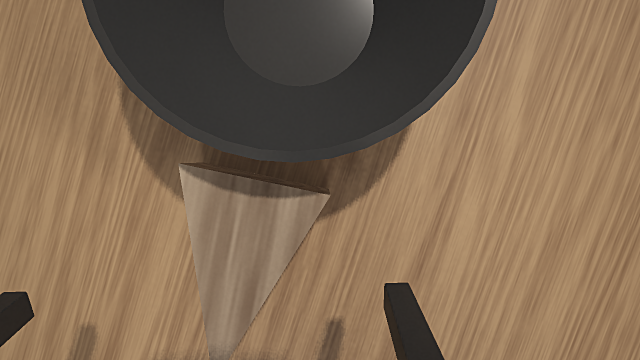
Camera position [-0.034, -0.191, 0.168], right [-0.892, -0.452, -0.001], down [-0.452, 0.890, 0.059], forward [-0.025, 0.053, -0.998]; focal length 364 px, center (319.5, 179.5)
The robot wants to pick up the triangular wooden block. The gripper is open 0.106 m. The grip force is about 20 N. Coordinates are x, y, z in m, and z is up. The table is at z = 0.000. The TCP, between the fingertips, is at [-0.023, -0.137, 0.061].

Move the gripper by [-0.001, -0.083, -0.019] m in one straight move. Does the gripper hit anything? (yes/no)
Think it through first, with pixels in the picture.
Path of the gripper's tip: [207, 300] to [334, 66]
Height above the table: 0.061 m to 0.042 m
After 0.070 m, a finger hits the bowl at [142, 97].
Answer: yes

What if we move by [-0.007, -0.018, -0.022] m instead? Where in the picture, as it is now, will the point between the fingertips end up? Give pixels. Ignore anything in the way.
[264, 240]

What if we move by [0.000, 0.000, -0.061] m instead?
[247, 249]

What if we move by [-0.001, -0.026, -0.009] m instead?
[253, 218]

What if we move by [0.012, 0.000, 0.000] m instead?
[170, 282]
